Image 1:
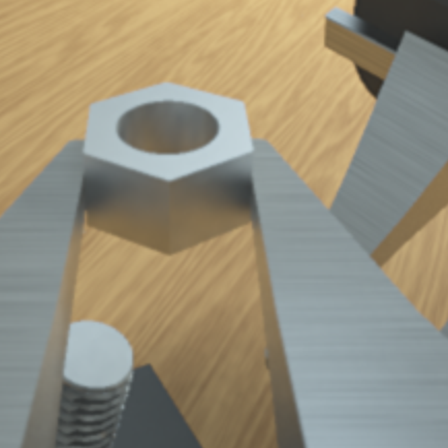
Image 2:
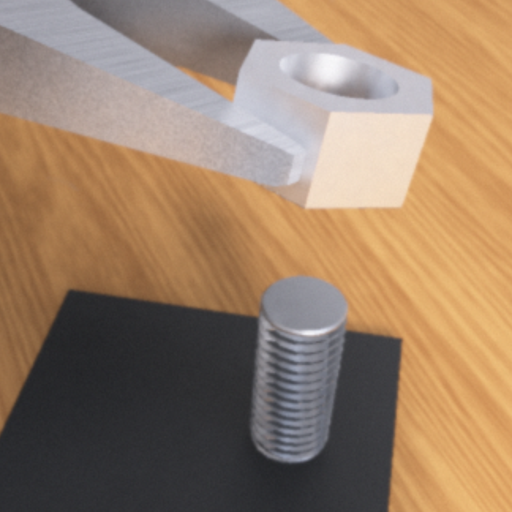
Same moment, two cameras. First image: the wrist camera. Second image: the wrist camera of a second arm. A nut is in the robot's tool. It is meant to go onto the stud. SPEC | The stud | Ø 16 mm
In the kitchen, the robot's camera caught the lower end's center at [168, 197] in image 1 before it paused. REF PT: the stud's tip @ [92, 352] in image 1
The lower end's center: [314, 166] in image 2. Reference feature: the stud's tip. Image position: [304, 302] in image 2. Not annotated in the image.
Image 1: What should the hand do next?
Swing the nut's upper end 13.1 deg right, pivoting on its lower end. Move the nut 5.8 mm left and 3.9 mm closer to the camera. Then slide it straight on.
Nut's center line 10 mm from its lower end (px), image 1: [167, 145]
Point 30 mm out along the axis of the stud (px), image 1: [126, 216]
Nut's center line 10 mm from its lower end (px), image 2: [332, 100]
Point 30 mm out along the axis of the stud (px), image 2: [321, 157]
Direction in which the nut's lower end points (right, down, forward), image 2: [-0.15, 0.79, 0.59]
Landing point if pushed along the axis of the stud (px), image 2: [295, 328]
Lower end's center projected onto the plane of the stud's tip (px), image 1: [127, 345]
